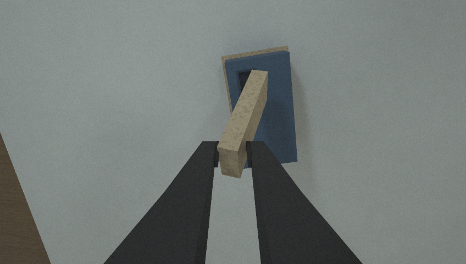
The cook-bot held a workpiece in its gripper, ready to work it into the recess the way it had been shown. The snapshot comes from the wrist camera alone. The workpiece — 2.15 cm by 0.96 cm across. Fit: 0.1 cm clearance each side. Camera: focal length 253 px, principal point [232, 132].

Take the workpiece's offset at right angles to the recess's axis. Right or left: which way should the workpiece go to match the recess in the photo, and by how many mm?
Left, 5.7 mm
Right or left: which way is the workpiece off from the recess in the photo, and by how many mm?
Right, 5.7 mm
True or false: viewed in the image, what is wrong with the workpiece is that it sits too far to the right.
True
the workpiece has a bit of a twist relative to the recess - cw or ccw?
cw
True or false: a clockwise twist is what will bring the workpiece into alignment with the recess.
False
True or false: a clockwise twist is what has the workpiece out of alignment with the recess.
True
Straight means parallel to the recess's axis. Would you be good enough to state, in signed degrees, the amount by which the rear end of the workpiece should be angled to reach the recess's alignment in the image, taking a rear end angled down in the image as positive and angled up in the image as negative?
-25°
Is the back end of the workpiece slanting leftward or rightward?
It slants leftward.
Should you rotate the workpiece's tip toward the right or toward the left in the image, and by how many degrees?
Toward the left, 17°
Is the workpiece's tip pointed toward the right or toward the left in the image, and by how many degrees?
Toward the right, 17°
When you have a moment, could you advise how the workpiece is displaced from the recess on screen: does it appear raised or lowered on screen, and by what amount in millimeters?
Raised, 5.7 mm
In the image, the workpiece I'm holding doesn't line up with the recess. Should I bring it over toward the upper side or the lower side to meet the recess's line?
lower
